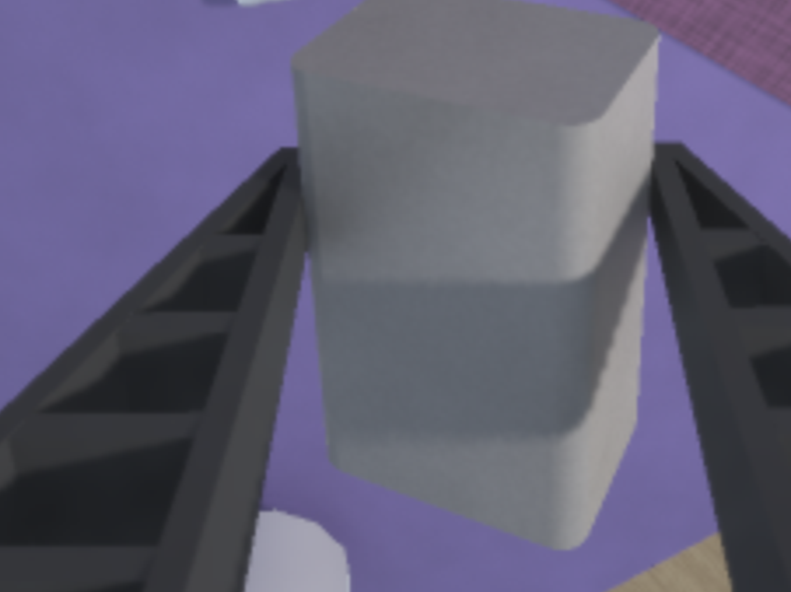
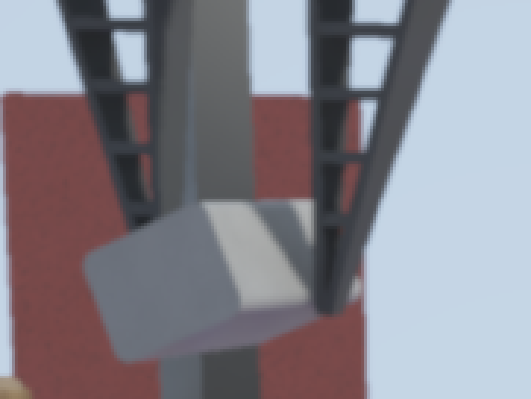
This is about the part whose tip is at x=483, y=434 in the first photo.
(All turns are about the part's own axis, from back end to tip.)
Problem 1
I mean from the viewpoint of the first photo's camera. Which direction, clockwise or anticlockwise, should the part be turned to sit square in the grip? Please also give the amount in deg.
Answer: anticlockwise, 24.5°
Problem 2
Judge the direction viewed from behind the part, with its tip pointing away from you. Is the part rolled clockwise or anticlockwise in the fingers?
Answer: clockwise
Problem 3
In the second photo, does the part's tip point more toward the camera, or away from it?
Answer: toward
